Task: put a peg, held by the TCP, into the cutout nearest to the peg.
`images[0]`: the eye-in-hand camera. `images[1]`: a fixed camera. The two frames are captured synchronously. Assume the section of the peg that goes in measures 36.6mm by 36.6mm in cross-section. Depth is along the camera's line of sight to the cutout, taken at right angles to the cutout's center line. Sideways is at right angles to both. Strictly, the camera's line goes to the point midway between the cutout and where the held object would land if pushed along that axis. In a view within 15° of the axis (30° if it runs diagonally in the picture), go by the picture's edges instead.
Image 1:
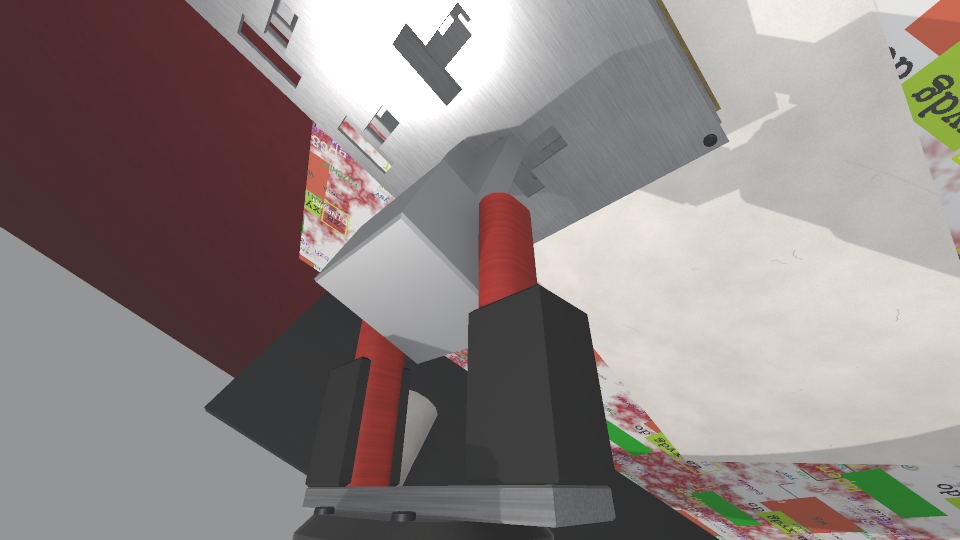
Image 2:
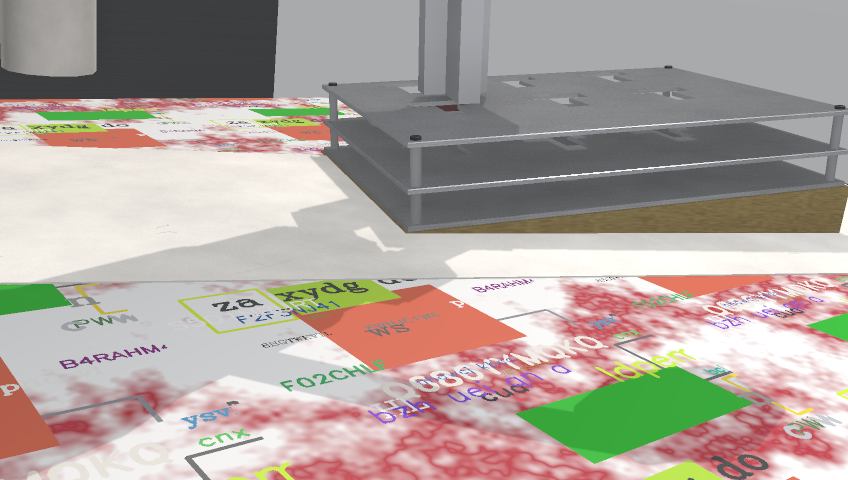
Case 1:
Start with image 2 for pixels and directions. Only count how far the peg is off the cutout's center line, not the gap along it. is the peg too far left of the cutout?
no
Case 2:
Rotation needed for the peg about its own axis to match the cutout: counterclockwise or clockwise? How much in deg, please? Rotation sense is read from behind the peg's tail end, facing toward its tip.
counterclockwise, 3°
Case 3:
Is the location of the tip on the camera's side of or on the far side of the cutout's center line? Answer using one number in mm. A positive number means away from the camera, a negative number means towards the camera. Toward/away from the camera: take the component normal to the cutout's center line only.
21.0
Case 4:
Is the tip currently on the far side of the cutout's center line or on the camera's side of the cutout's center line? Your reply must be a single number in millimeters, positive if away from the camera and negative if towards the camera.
21.0
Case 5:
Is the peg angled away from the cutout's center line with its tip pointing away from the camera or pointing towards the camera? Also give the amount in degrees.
away, 3°
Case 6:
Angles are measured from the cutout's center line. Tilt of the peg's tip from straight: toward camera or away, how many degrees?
Away, 3°
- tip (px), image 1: (492, 160)
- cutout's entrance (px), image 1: (532, 156)
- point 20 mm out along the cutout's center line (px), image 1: (523, 174)
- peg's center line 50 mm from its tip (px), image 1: (465, 207)
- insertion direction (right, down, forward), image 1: [0.31, -0.67, 0.67]
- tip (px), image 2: (458, 96)
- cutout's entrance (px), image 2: (449, 107)
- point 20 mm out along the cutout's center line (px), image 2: (450, 69)
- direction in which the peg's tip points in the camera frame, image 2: [-0.02, 0.93, 0.37]
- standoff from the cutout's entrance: 2.3 mm
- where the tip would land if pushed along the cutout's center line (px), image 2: (458, 100)
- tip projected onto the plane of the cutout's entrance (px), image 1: (493, 158)
